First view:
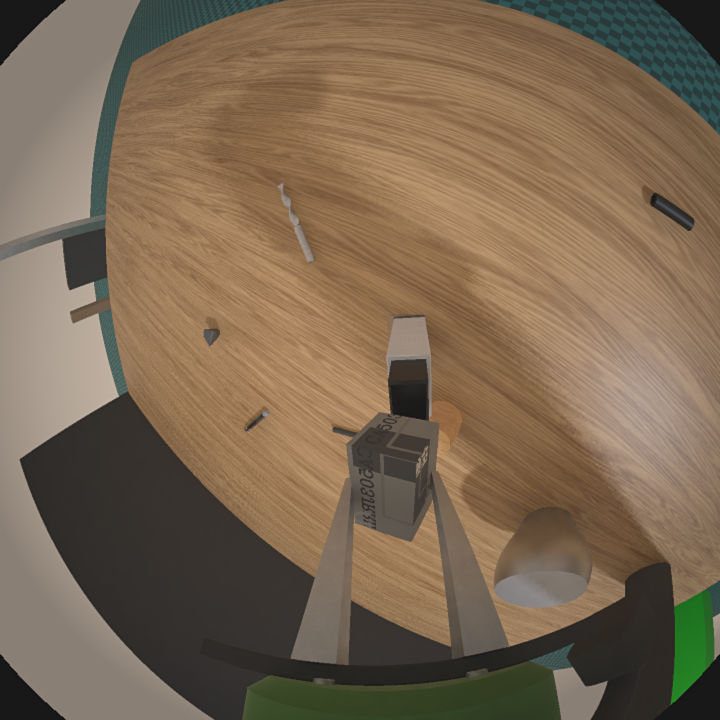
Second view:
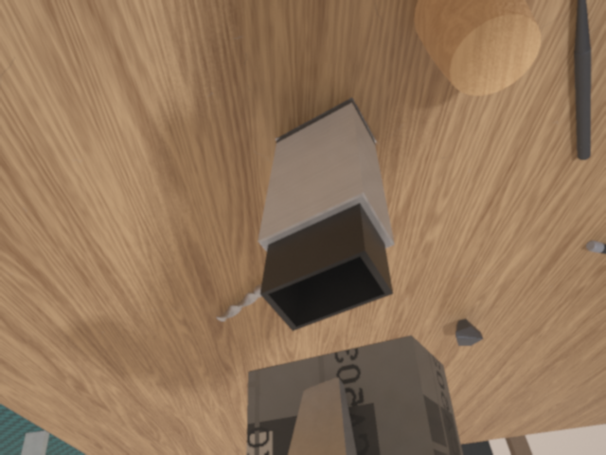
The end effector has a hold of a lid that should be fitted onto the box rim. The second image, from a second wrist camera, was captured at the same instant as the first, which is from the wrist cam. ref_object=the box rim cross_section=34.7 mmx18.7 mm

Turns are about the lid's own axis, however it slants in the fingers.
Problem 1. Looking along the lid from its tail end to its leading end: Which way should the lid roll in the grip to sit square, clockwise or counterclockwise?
counterclockwise
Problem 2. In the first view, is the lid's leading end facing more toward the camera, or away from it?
away
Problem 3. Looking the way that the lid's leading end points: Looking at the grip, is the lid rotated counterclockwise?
no
